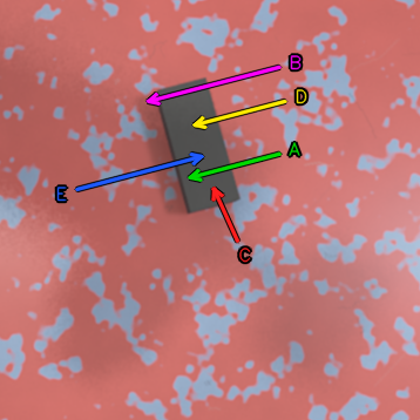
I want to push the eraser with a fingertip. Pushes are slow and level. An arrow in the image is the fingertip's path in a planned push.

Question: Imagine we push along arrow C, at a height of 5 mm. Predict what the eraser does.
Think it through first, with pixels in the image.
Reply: The push goes from [237, 240] to [214, 188].
In the image, it goes mostly up.
The center of mass is at [196, 147].
The push's line passes through the center of mass.
Pushing up, through the center of mass, slides it with almost no turn.
Answer: It slides along with almost no turn.
